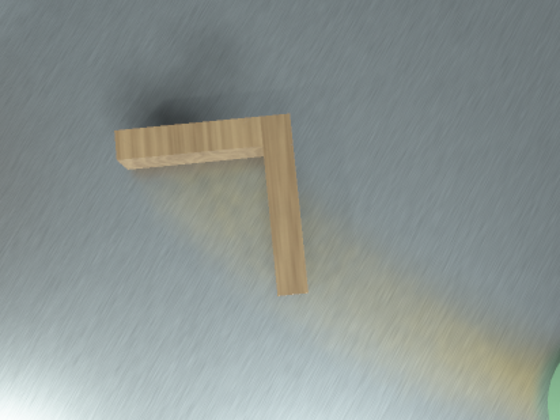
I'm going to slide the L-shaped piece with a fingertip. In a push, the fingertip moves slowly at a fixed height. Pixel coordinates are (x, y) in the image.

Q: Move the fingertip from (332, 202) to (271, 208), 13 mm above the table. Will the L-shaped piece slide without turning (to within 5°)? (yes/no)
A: no
